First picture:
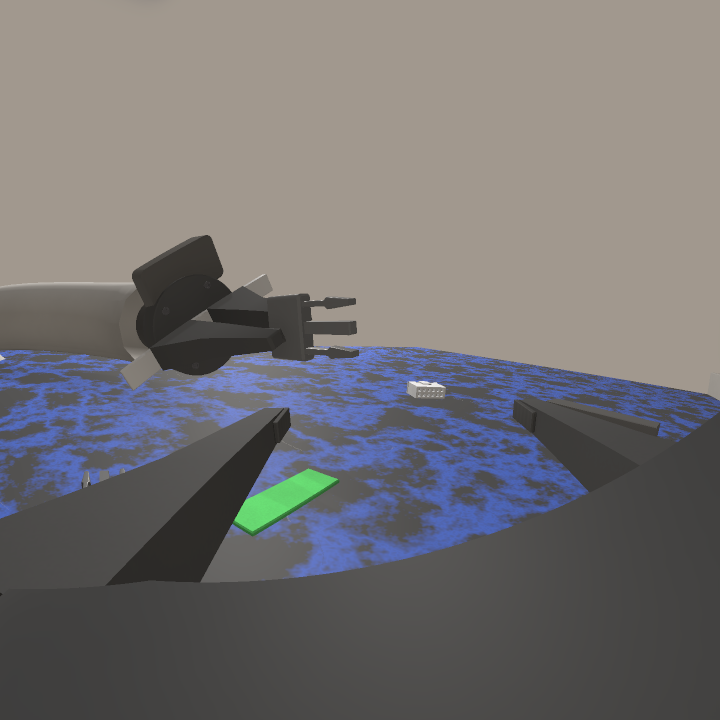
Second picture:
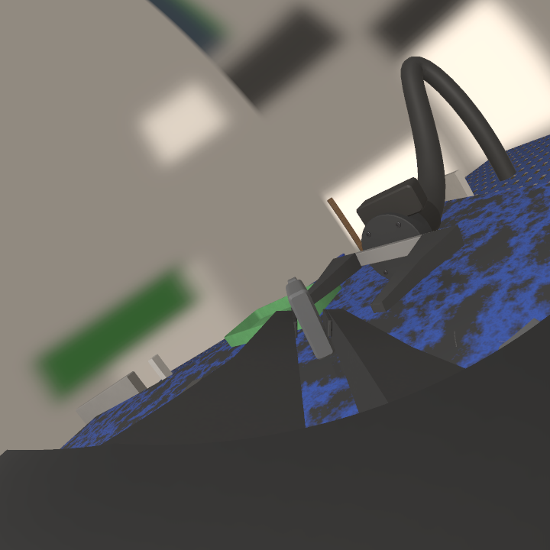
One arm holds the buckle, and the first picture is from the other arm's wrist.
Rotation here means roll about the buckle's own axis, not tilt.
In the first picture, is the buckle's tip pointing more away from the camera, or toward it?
toward
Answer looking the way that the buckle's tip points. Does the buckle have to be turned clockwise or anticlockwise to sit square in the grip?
clockwise
